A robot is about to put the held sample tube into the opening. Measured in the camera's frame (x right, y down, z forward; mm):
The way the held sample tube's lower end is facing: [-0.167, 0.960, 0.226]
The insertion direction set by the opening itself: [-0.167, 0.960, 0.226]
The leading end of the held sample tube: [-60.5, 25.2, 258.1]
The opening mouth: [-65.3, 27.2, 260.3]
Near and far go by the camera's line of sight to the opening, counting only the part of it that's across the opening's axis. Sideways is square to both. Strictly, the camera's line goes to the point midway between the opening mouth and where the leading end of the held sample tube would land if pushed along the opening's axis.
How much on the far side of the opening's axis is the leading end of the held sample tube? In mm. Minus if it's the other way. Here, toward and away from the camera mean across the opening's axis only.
-2.5
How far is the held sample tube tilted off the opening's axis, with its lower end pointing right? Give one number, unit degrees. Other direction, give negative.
0
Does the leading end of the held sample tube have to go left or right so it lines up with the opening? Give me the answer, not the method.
Left
